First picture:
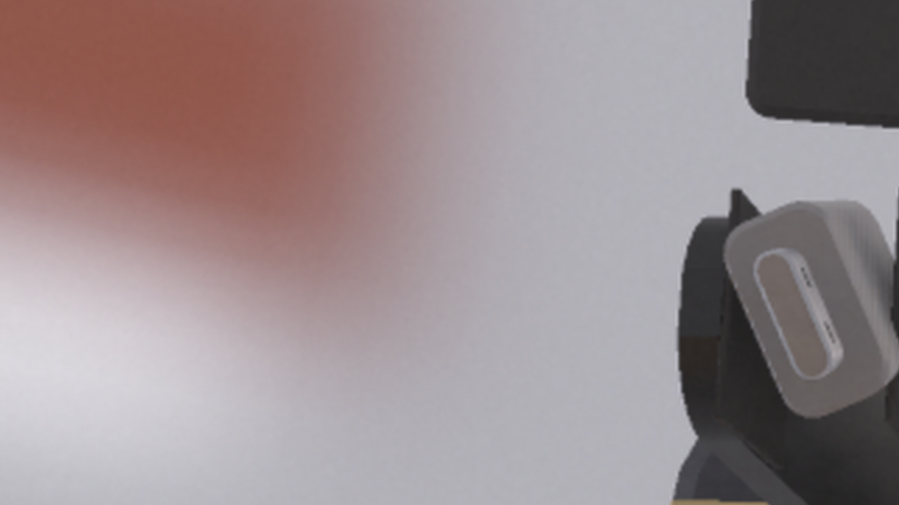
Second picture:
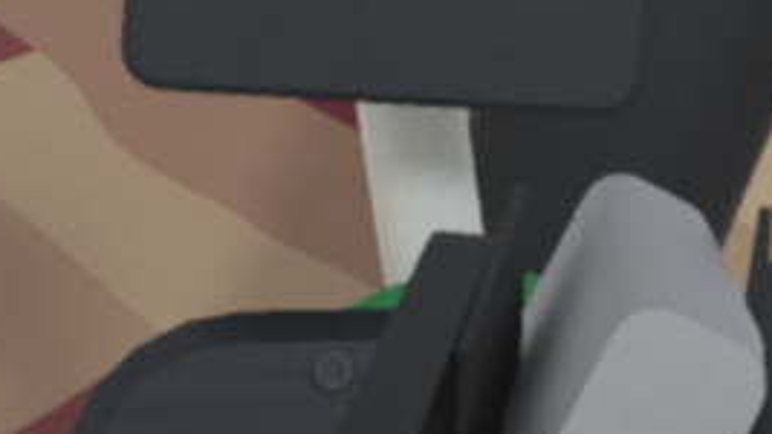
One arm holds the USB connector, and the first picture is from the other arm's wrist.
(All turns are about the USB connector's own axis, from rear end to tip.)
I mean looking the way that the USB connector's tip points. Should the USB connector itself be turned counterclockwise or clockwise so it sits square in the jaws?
Counterclockwise

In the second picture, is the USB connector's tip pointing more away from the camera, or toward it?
Away
